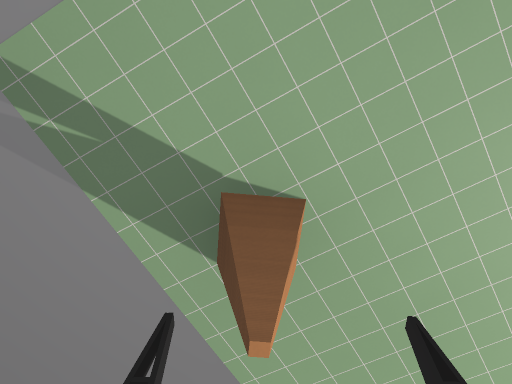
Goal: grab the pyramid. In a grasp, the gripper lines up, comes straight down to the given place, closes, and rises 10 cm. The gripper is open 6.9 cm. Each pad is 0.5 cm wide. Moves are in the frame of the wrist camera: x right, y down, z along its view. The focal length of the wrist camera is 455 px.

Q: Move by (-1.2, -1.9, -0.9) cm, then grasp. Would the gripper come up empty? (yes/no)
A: yes

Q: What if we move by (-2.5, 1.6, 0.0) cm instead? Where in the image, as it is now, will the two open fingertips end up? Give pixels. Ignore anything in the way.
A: (88, 371) and (320, 375)

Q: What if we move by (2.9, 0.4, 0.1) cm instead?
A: (271, 331) and (502, 334)

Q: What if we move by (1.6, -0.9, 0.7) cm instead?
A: (230, 283) and (451, 286)
